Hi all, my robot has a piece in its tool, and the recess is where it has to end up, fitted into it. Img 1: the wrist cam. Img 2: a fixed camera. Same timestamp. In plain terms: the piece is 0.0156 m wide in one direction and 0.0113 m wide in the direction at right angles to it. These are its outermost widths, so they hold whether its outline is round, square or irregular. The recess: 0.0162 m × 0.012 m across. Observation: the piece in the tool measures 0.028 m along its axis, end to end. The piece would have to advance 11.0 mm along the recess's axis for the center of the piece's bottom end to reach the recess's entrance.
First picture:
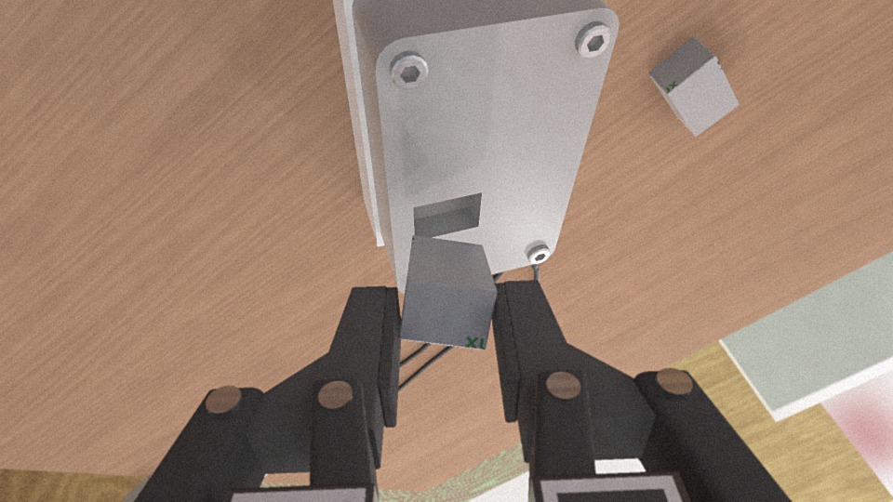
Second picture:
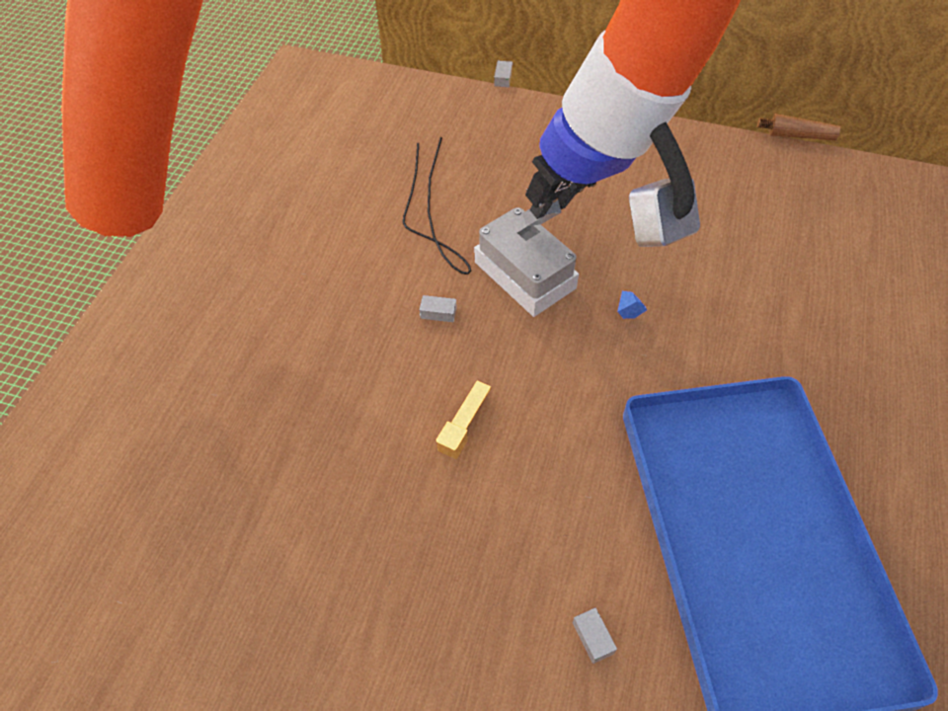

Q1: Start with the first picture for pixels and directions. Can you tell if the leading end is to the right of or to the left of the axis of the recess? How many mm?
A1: 4.7 mm left

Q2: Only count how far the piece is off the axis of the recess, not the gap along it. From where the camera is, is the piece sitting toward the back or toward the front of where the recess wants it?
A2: back

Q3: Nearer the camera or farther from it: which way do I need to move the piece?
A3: Nearer the camera.

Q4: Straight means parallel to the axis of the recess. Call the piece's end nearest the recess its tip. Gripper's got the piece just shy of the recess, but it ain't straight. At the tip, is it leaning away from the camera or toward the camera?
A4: Away

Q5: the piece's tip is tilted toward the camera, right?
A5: no

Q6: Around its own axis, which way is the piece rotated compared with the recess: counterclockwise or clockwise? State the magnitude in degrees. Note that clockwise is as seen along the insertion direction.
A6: 14° clockwise

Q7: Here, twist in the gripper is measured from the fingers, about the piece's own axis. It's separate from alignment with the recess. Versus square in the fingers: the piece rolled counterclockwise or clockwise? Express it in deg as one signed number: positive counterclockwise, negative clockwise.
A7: -11
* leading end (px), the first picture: (443, 263)
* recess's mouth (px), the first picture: (447, 217)
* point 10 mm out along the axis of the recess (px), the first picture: (461, 249)
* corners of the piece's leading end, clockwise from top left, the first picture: (412, 234), (482, 244), (473, 291), (405, 282)
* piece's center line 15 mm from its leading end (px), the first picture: (445, 288)
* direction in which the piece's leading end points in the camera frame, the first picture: [-0.03, -0.30, 0.95]
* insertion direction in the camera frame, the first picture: [-0.30, -0.76, 0.58]
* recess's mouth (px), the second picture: (528, 232)
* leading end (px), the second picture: (531, 219)
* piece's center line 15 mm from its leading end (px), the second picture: (542, 212)
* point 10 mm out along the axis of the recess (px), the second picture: (529, 223)
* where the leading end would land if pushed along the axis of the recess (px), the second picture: (530, 228)
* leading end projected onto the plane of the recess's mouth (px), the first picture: (429, 227)
